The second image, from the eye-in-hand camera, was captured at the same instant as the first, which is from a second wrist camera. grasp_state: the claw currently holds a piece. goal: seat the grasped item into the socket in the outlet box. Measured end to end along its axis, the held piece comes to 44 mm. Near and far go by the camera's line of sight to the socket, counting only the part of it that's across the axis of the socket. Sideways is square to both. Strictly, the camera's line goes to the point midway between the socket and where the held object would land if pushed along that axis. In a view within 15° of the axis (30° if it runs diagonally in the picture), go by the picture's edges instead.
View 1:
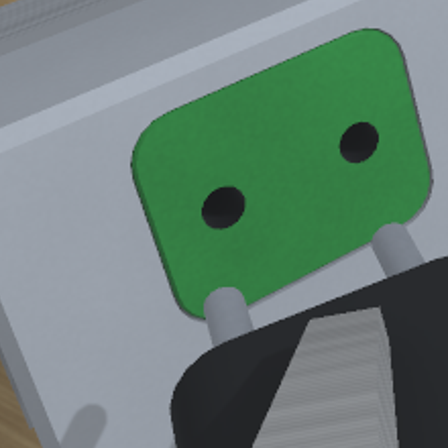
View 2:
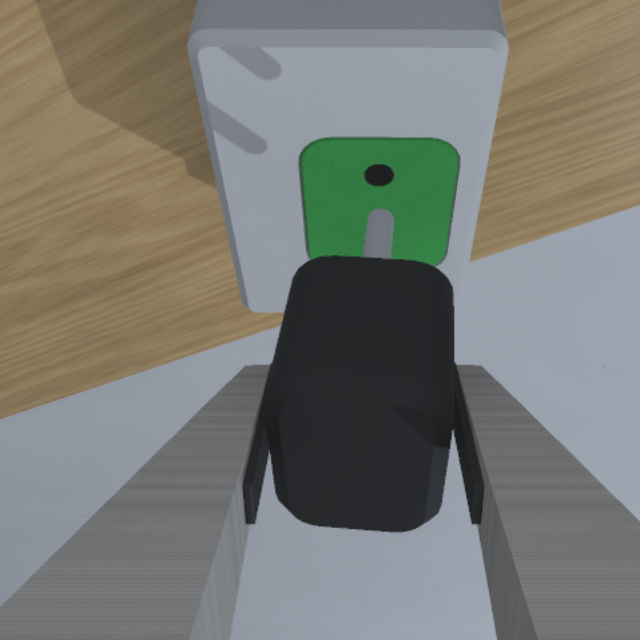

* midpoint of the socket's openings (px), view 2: (378, 211)
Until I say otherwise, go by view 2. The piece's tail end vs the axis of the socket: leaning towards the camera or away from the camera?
towards
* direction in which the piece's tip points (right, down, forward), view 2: [0.09, -0.69, 0.72]
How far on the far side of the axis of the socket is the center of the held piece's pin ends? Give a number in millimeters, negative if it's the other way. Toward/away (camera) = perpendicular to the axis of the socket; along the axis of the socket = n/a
-6.5
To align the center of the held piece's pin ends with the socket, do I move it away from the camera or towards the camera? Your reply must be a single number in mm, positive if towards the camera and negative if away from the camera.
-6.5
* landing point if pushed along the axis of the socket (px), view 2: (378, 187)
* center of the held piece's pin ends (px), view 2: (379, 262)
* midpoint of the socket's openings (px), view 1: (293, 174)
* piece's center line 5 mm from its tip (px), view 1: (319, 298)
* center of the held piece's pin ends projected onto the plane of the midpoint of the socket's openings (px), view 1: (246, 197)
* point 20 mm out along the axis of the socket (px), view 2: (379, 291)
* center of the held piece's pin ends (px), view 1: (307, 268)
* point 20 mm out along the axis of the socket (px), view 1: (364, 246)
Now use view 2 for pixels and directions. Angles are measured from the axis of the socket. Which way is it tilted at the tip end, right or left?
right
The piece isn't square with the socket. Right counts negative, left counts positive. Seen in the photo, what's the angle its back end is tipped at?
4.6°
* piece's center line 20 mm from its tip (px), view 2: (370, 343)
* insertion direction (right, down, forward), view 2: [0.00, -0.81, 0.58]
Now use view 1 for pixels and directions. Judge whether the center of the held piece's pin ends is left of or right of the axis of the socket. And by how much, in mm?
6.1 mm left
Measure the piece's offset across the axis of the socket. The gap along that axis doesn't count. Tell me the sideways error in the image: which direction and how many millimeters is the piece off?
Left, 6.1 mm
